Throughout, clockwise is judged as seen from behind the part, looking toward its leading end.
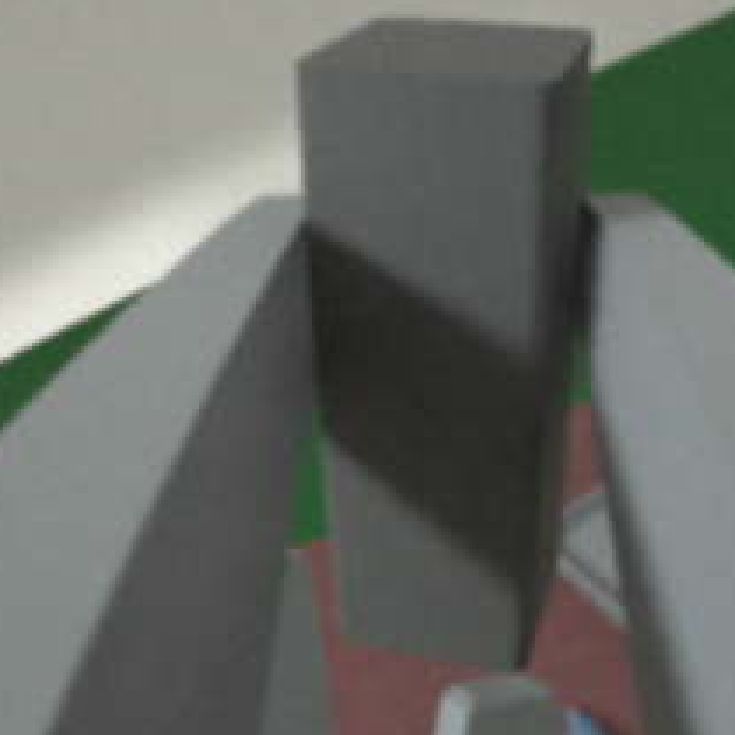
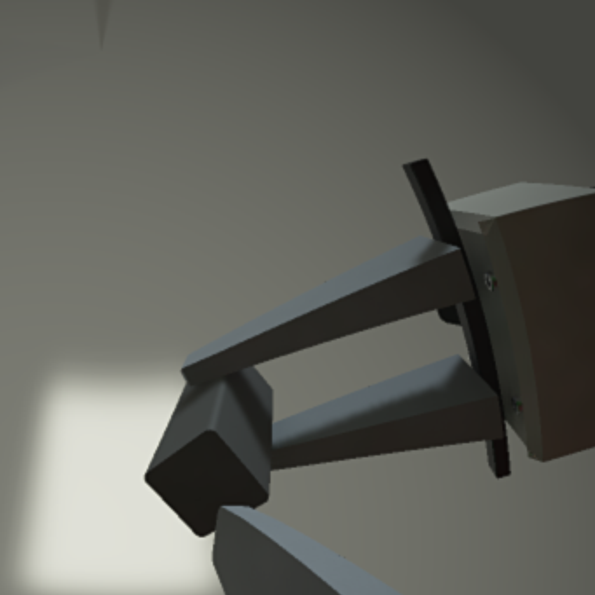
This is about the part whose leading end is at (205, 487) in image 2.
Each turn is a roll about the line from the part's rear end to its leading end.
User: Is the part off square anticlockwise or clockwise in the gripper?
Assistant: clockwise

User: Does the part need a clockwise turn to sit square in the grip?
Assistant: no
